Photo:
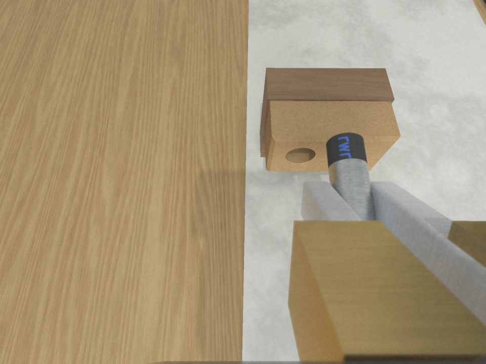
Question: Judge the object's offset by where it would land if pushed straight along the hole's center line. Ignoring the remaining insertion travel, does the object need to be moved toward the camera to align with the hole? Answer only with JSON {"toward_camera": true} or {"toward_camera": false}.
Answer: {"toward_camera": false}
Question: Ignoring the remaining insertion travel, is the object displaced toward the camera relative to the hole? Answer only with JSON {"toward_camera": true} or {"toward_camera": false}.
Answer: {"toward_camera": true}
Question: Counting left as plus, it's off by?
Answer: -19.7 mm
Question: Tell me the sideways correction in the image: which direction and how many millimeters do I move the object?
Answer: Left, 19.7 mm
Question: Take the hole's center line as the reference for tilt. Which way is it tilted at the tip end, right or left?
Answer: right
